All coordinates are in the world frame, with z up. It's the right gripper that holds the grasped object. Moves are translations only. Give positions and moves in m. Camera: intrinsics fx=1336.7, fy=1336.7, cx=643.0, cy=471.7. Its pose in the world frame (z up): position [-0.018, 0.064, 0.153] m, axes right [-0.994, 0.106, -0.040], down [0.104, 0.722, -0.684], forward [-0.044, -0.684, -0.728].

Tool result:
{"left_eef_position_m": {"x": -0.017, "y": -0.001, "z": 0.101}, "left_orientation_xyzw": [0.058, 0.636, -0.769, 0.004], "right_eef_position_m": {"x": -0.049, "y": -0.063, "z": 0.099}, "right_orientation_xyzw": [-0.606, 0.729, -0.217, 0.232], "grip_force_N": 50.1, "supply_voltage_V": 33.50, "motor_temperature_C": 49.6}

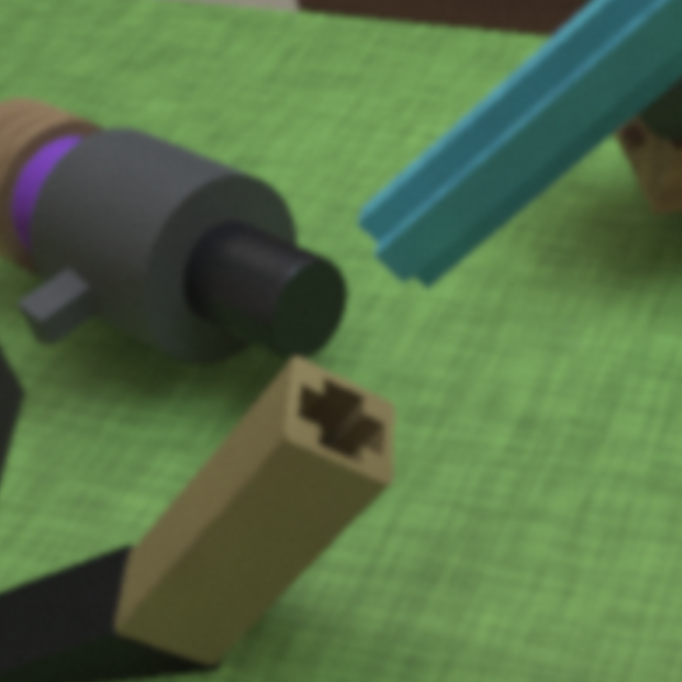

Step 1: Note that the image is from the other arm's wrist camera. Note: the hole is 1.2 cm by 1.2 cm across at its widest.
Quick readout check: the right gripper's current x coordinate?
-0.049

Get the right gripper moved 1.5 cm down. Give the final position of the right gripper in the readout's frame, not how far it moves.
{"x": -0.049, "y": -0.063, "z": 0.084}
